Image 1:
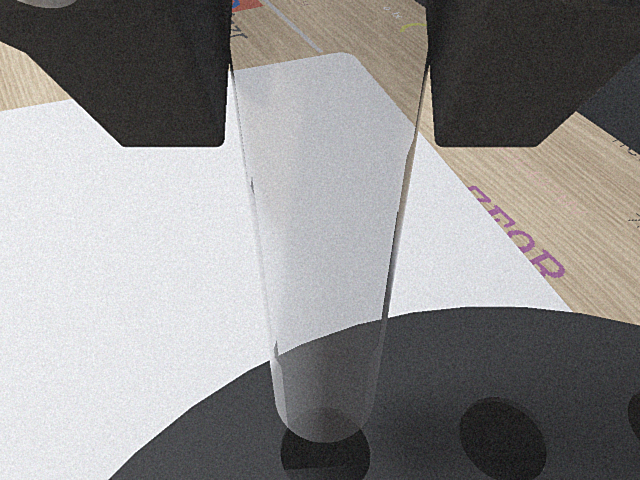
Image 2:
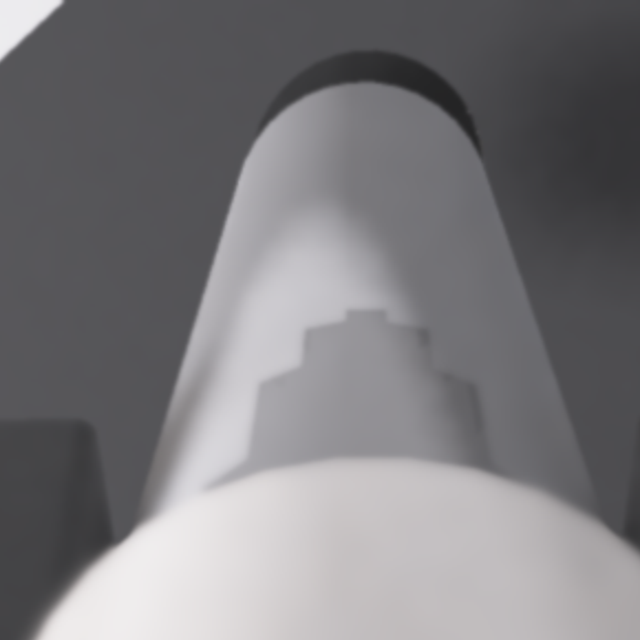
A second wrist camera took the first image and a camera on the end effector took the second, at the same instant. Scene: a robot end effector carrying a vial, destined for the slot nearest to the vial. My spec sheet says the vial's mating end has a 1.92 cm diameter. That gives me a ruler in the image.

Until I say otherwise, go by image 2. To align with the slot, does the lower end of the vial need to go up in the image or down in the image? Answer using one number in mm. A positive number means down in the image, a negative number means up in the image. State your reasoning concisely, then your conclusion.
Tip at [362, 213], slot at [367, 173]
Gap along the axis ≈ 24.2 mm
Pushed straight in, it lands at [353, 165]
Its miss has a component of 7.3 px up in the image
Scale that way ≈ 11.67 px/mm
Offset = 7.3 / 11.67 = 0.6 mm
Answer: 0.6

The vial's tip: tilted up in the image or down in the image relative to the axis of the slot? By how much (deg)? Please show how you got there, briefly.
Tip at [362, 213]
50 mm back along its center line: [366, 416]
If it were straight, that would be at [395, 383]
The difference has a component of 33.9 px down in the image
At about 19.25 px/mm, that's 33.9 / 19.25 = 1.8 mm
Its tail end leans asin(1.8 / 50) = 2° that way, so its tip points up in the image
Answer: up, 2 degrees

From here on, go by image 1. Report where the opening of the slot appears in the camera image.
[326, 449]

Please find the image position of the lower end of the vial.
[324, 395]

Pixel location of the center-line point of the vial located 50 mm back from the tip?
[326, 221]

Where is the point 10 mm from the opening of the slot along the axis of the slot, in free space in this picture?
[327, 430]

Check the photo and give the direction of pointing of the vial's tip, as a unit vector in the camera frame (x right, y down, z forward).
[0.00, 0.66, 0.75]

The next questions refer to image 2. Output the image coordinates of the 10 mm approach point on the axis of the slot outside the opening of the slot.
[372, 191]

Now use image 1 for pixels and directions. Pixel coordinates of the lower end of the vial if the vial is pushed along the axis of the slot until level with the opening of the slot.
[320, 447]
